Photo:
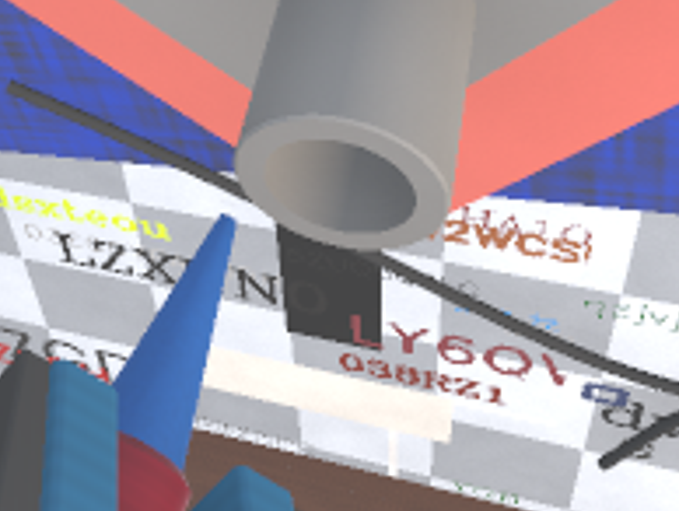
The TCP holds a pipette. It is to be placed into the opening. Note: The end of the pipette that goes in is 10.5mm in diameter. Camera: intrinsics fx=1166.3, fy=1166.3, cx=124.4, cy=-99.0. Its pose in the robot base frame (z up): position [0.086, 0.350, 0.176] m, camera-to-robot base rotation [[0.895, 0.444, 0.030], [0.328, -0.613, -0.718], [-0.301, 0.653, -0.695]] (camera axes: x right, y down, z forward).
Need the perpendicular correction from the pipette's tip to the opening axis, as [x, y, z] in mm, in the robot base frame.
[11.1, 1.8, 0.0]
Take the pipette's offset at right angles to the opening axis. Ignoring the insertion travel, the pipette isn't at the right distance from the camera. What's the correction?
Move it farther from the camera.
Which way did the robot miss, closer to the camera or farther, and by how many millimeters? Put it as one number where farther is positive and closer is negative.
-1.7 mm
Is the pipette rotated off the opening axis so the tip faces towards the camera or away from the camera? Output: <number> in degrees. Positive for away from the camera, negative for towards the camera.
-5
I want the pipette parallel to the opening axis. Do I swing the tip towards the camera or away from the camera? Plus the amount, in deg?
5° away
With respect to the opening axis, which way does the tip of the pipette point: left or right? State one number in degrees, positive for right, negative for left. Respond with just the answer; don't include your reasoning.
6
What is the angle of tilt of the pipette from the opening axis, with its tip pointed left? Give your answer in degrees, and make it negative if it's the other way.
-6
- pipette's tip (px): (228, 219)
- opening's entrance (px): (338, 188)
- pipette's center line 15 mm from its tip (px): (177, 342)
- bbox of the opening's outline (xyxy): [263, 139, 416, 233]
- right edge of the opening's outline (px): (414, 209)
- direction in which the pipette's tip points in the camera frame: [0.40, -0.68, 0.61]
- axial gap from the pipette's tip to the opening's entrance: 9.2 mm
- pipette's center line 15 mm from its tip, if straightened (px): (193, 343)
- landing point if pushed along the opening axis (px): (247, 153)
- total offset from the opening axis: 11.2 mm
